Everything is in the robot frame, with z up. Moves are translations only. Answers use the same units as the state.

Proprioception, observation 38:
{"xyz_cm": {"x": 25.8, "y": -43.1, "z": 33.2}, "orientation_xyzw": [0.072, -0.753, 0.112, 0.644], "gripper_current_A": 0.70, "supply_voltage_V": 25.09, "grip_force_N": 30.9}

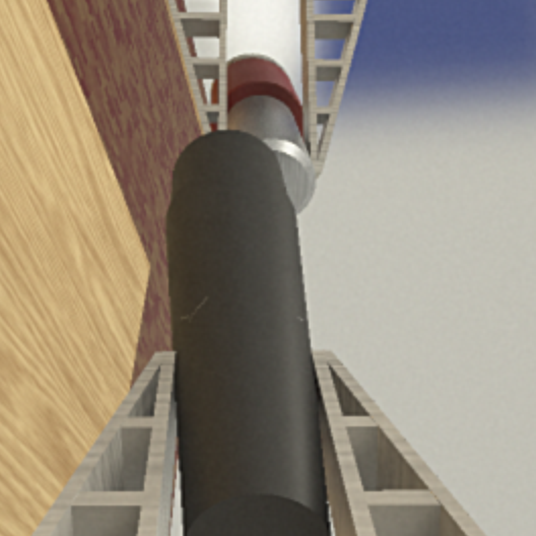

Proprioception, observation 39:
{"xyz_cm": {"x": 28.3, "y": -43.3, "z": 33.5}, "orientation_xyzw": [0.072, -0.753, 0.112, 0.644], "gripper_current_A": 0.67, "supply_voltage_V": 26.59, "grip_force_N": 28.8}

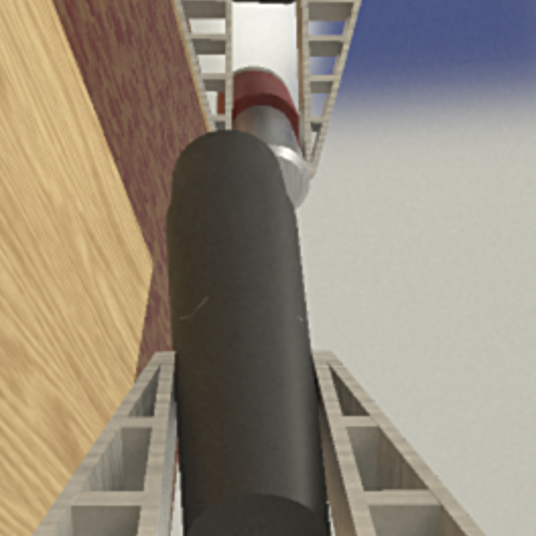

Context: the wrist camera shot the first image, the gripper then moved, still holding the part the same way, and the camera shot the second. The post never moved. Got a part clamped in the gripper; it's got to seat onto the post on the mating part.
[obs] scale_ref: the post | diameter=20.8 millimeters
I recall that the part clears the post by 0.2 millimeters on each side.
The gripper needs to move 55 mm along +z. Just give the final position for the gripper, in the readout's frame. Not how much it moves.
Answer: {"x": 28.3, "y": -43.3, "z": 39.0}
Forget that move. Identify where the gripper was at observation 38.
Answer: {"x": 25.8, "y": -43.1, "z": 33.2}
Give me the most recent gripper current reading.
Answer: 0.67 A
